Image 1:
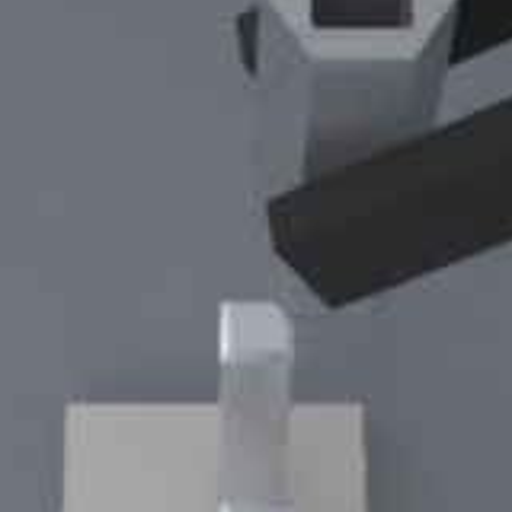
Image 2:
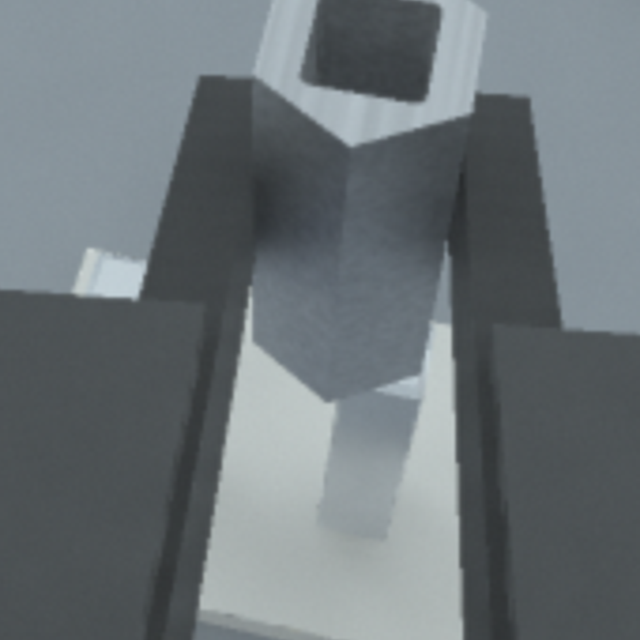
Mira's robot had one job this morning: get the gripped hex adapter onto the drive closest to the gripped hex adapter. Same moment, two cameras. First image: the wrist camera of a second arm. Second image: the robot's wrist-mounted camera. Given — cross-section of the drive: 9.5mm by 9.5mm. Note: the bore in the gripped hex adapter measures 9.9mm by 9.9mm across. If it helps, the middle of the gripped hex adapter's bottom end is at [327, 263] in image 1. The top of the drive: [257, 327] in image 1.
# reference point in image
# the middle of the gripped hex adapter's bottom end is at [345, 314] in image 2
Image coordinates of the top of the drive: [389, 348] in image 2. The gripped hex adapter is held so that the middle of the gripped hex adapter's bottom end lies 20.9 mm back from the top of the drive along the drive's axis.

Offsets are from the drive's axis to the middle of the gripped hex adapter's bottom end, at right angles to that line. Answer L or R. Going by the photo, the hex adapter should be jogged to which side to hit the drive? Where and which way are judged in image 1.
L

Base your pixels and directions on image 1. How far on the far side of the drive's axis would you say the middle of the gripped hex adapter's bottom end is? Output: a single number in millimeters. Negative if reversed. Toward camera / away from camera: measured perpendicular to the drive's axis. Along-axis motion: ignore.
-4

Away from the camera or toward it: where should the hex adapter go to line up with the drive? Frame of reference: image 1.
Away from it
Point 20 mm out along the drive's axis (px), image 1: [261, 232]
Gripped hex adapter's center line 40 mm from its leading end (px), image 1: [356, 27]
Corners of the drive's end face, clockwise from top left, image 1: [226, 301], [287, 301], [287, 353], [227, 352]
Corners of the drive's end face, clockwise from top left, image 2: [360, 309], [429, 324], [418, 388], [347, 373]
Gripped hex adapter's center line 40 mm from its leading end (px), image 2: [368, 83]
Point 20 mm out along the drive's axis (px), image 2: [407, 260]
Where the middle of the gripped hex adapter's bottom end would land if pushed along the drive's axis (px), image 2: [331, 403]
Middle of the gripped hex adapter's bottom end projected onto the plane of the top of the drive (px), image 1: [317, 360]

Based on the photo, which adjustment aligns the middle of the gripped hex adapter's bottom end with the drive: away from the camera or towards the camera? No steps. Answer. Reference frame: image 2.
Away

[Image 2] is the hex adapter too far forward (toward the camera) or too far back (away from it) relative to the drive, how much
too far forward, 8 mm

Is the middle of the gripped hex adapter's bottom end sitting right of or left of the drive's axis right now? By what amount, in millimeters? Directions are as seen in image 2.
Left, 5 mm

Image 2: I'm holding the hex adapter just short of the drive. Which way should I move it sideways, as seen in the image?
Right.
